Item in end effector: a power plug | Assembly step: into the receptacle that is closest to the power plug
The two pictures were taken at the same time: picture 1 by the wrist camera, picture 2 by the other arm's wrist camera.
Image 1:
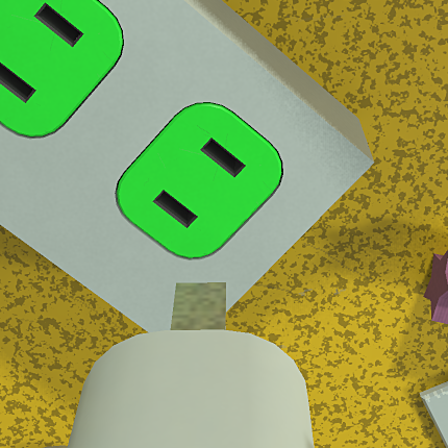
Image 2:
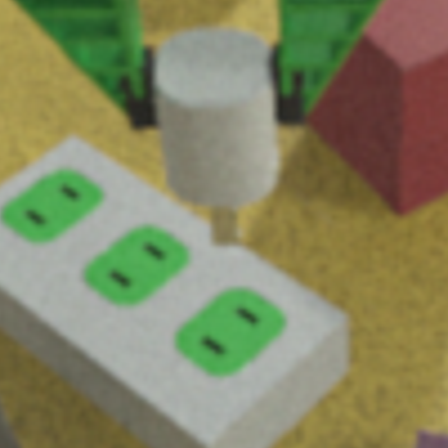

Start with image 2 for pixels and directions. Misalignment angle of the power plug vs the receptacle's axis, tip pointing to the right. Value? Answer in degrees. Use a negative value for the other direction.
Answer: -1
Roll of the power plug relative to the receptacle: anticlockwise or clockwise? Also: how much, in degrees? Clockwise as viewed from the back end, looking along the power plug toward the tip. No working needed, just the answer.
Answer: 41° anticlockwise
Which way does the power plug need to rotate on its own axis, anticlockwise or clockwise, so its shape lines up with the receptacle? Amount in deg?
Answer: 41° clockwise
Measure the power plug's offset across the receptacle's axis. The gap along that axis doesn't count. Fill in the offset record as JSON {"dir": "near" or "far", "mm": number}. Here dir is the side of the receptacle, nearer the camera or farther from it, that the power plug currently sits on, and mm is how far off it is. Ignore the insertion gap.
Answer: {"dir": "near", "mm": 3}
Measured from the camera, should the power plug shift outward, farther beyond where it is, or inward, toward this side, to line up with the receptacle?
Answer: Outward
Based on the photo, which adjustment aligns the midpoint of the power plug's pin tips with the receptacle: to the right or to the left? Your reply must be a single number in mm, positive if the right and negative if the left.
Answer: -2
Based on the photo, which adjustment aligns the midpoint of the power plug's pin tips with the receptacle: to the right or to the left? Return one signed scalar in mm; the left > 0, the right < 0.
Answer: 2
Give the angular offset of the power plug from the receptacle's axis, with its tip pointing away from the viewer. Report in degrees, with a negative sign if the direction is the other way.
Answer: 1
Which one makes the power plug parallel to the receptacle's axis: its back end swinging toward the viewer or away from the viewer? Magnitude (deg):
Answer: 1° away
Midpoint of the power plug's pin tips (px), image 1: (202, 329)
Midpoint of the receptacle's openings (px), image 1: (198, 183)
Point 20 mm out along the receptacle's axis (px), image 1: (192, 235)
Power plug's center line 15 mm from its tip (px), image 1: (197, 401)
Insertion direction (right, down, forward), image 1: [-0.03, -0.34, 0.94]
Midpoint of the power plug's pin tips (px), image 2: (227, 224)
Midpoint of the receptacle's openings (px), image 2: (230, 330)
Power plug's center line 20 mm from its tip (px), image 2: (221, 164)
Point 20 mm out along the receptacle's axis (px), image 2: (224, 279)
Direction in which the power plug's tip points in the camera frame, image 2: [0.01, 0.72, 0.69]
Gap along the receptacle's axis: 43 mm
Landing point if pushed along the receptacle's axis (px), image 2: (239, 337)
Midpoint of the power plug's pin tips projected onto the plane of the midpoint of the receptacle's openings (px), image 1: (213, 196)
